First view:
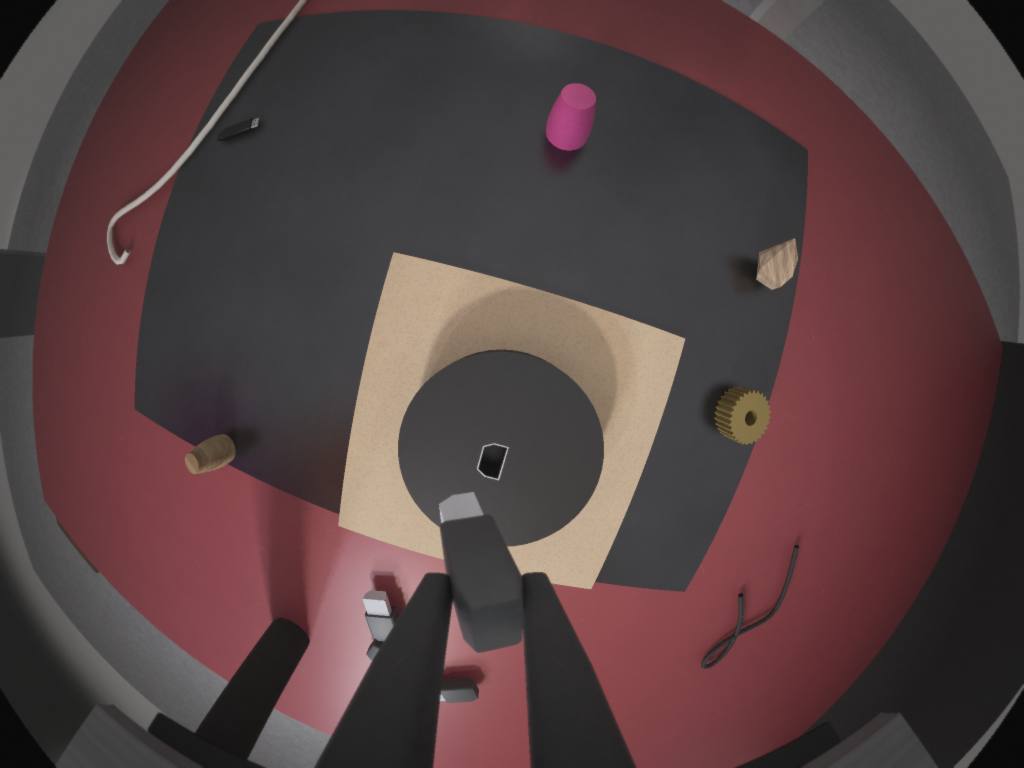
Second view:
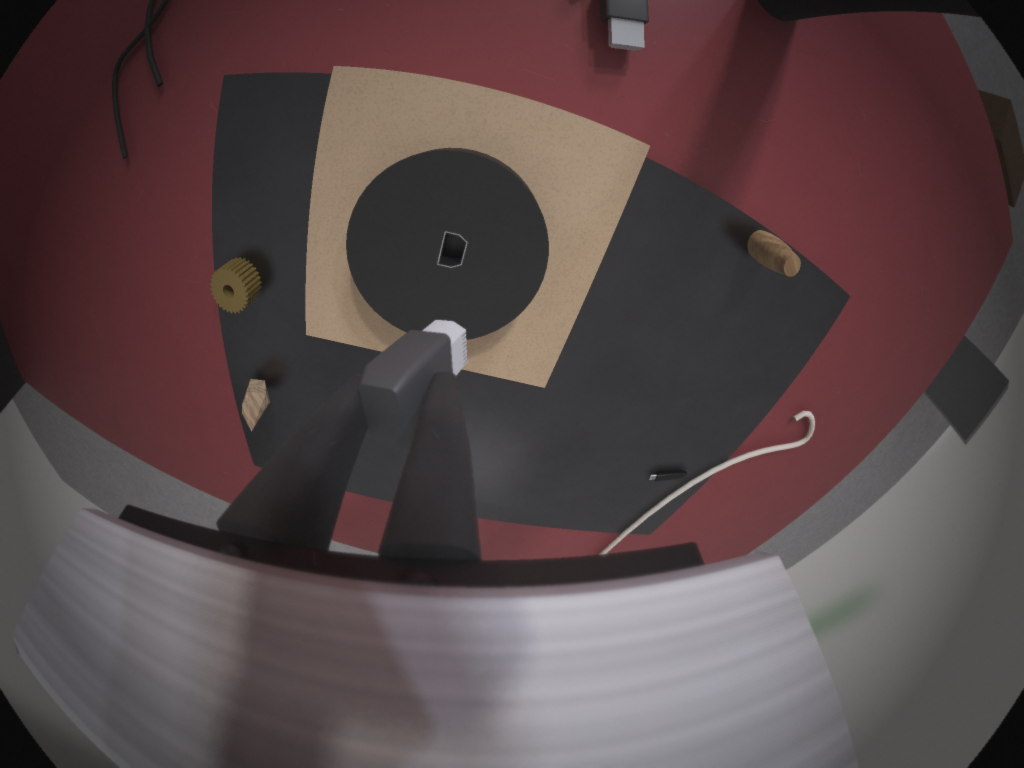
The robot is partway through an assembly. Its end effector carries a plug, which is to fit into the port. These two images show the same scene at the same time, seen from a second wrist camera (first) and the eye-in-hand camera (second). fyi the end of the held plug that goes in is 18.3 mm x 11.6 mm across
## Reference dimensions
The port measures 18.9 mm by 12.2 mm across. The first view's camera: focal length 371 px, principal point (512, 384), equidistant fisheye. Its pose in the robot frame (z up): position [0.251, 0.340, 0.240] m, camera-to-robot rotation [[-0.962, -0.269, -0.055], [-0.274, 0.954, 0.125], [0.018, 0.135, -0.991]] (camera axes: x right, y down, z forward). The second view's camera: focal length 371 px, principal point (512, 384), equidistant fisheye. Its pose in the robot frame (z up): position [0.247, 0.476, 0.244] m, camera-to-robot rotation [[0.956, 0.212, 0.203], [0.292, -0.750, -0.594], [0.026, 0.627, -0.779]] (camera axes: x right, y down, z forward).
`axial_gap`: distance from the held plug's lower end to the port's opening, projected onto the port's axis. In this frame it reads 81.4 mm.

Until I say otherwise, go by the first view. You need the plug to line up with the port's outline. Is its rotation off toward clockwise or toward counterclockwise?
It's off toward counterclockwise.
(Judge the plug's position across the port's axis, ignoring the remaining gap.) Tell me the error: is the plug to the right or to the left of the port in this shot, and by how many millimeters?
To the left, 9.9 millimeters
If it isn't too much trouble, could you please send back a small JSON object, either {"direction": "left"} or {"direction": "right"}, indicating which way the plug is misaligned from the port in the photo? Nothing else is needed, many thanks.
{"direction": "left"}
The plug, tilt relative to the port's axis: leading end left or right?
left
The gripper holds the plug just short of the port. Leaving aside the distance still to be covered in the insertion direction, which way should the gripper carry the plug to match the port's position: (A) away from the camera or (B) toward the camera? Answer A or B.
A
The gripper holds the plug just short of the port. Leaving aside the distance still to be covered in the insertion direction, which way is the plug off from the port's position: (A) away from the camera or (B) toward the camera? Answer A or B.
B
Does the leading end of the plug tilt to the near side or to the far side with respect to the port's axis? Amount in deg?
near side, 5°
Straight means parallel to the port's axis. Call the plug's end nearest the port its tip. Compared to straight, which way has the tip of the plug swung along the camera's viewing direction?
Toward the camera
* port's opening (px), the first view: (491, 460)
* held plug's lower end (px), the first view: (457, 516)
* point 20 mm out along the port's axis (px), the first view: (490, 474)
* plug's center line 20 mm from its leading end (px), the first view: (471, 555)
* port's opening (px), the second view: (452, 250)
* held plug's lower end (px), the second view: (452, 344)
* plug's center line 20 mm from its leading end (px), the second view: (427, 369)
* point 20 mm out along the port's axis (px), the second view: (448, 263)
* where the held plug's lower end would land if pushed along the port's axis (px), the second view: (468, 265)
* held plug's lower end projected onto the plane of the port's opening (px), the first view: (475, 445)
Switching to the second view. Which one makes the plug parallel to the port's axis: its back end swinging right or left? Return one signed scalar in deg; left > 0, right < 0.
-18
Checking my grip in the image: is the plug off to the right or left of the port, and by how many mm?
Right, 10.8 mm
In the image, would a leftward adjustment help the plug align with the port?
Yes
